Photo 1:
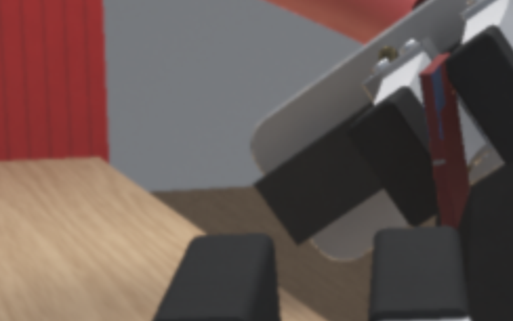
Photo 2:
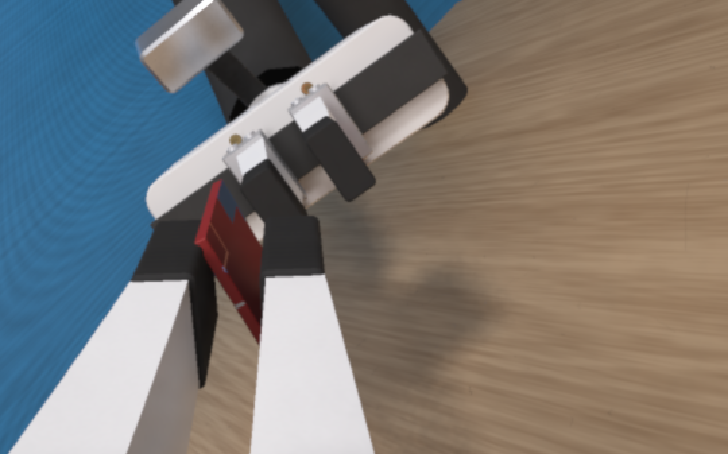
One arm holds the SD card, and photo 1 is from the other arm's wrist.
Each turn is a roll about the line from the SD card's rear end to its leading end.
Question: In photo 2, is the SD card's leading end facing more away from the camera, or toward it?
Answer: Away
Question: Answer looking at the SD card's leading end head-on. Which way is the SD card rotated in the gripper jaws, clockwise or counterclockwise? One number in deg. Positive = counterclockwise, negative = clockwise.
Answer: -26
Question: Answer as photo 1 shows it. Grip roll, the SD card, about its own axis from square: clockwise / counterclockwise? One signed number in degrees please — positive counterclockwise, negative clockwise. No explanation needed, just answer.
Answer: -26
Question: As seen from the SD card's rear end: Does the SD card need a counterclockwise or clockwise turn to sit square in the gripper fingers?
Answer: Clockwise
